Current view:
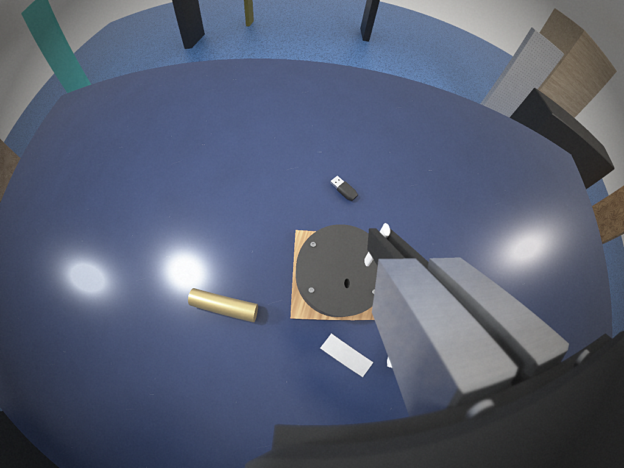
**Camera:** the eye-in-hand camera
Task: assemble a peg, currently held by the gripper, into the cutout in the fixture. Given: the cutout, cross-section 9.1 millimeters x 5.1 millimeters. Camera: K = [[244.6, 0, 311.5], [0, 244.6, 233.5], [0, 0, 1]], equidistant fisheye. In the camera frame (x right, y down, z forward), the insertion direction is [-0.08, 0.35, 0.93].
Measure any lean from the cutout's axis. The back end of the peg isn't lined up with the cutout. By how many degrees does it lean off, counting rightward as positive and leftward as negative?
-4°
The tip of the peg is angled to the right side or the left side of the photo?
It is angled to the right side.
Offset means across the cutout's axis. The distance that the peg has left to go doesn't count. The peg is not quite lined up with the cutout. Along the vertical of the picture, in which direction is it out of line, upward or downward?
Upward
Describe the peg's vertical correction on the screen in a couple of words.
Move it down
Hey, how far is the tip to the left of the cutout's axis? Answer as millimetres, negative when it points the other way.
-8.3
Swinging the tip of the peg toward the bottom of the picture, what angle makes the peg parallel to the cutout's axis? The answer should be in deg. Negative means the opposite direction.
-6
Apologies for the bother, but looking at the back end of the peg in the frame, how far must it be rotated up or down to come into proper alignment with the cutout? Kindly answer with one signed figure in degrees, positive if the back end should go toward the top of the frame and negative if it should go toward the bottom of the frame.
-6°
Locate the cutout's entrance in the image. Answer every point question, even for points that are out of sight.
[347, 283]
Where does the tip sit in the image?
[367, 261]
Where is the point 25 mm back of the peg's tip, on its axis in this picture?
[374, 248]
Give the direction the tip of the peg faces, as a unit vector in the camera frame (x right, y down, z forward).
[-0.01, 0.45, 0.89]
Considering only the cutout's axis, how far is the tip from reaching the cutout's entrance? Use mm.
Unclear from this far: probably 31 to 54 mm. A closer look would help.
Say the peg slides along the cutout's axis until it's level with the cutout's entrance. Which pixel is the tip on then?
[355, 271]
